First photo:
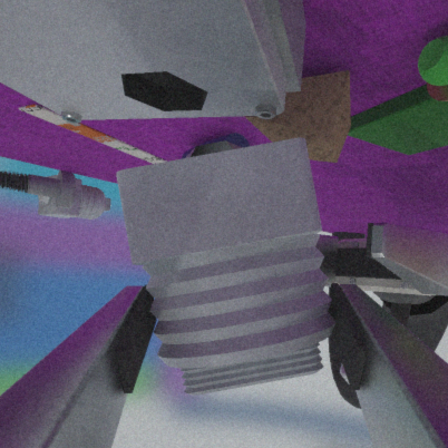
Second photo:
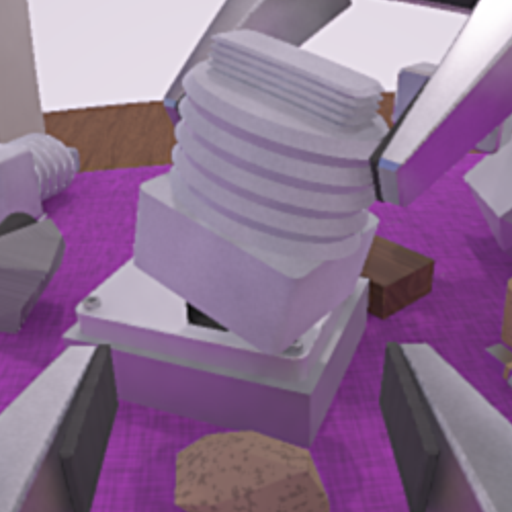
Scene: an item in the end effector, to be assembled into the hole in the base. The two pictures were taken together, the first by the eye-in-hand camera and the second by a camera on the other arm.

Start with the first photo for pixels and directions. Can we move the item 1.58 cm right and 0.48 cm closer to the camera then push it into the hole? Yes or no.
No. That move goes the wrong way. Swing the item's tail end 14° left and 4° farther from the camera, pivoting on its tip. Turn it 14° counterclockwise, as seen from its tail end. Move the item 1.58 cm left and 0.48 cm closer to the camera. Then slide it straight in.

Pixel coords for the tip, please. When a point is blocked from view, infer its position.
(213, 151)

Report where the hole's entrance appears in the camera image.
(165, 93)

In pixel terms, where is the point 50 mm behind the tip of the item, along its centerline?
(241, 307)

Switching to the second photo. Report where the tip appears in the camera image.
(241, 296)

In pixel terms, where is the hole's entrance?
(222, 309)

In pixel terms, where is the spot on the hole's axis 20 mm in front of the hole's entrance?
(218, 253)

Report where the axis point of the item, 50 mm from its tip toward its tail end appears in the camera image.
(277, 140)

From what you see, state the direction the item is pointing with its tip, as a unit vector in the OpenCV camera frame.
[-0.20, 0.75, 0.63]

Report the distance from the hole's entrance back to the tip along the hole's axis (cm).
1.35 cm

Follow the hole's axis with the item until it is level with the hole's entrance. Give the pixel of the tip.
(243, 334)

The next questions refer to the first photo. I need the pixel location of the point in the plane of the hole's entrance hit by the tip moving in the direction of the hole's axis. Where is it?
(217, 109)
